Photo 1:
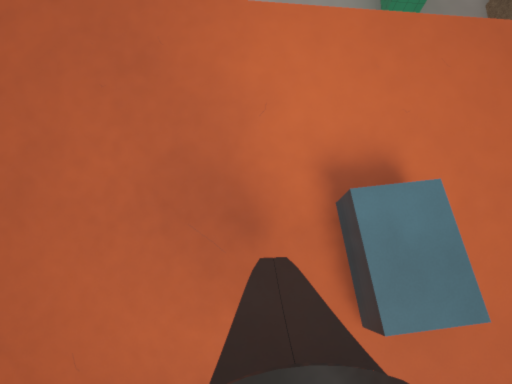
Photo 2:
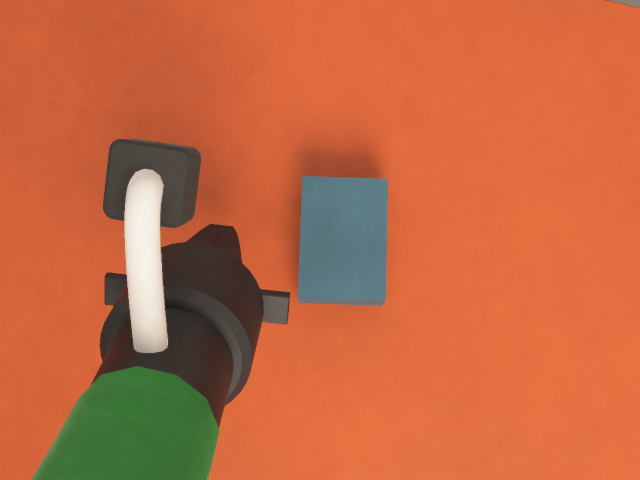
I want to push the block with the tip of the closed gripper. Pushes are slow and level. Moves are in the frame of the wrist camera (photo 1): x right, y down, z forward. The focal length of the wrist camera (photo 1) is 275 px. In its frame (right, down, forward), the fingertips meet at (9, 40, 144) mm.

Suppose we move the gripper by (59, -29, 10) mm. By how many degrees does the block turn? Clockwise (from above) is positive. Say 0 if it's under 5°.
20
